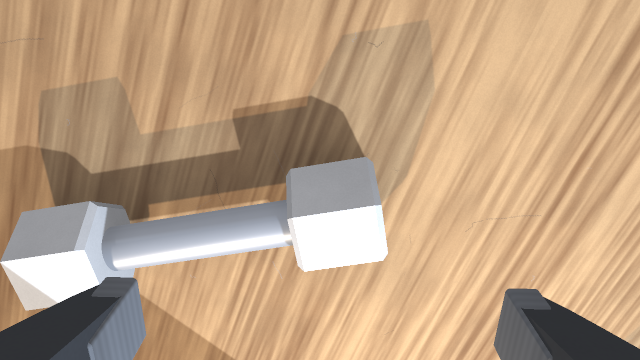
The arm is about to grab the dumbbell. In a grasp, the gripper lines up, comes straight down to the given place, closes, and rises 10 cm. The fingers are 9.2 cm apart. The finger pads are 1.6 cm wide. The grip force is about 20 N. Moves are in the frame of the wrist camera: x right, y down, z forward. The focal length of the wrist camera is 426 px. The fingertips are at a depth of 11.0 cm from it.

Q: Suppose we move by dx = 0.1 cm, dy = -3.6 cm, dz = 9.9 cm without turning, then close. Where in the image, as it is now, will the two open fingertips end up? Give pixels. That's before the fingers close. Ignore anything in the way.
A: (227, 173) and (415, 178)

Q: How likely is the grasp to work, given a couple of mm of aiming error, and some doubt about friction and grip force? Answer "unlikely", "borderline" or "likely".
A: unlikely

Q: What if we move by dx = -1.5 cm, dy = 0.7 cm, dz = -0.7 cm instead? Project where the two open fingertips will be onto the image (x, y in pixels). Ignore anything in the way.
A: (67, 343) and (448, 354)

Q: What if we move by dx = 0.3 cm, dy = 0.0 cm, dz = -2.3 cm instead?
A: (109, 339) and (561, 352)

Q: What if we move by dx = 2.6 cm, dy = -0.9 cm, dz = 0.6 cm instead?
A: (246, 267) and (585, 276)

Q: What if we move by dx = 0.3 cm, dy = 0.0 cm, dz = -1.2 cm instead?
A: (133, 322) and (530, 334)

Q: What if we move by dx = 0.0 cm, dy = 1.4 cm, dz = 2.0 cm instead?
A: (170, 333) and (470, 342)

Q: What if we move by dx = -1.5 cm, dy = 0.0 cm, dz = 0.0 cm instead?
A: (86, 307) and (442, 317)
